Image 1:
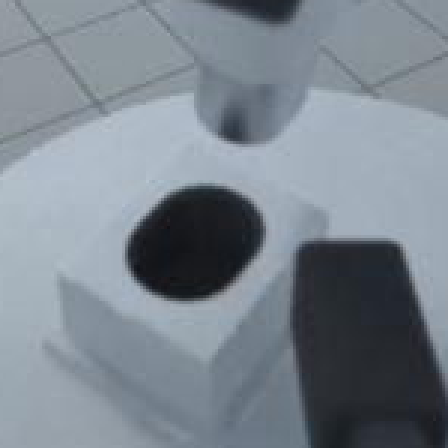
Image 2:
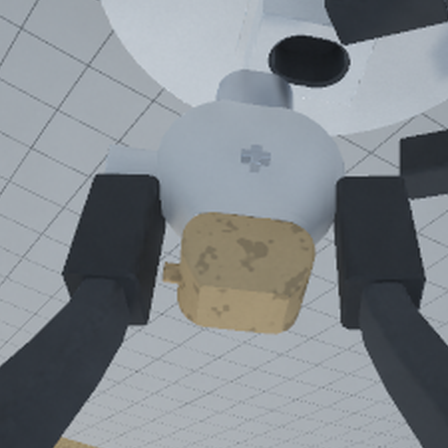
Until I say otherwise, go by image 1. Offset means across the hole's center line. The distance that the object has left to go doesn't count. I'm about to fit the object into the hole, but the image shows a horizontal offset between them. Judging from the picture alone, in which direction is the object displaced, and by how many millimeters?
Right, 5.8 mm.
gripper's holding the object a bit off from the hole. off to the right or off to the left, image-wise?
to the right
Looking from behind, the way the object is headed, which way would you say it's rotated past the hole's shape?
Counterclockwise.
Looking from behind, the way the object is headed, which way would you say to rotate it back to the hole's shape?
Clockwise.
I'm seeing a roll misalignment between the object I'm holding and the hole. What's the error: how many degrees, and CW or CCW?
5° CCW
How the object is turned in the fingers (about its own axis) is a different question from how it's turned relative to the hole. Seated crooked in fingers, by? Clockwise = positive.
+9°
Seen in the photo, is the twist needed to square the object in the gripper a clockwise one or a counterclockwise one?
It's a counterclockwise twist.
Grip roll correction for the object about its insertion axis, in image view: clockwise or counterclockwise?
counterclockwise
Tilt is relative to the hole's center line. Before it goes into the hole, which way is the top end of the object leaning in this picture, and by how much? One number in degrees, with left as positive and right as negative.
-8°
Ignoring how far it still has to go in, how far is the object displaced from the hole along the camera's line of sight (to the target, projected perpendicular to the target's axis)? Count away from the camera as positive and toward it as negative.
+9.9 mm
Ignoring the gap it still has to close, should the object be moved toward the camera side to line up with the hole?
Yes
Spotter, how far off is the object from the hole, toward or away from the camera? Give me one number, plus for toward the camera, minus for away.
-9.9 mm
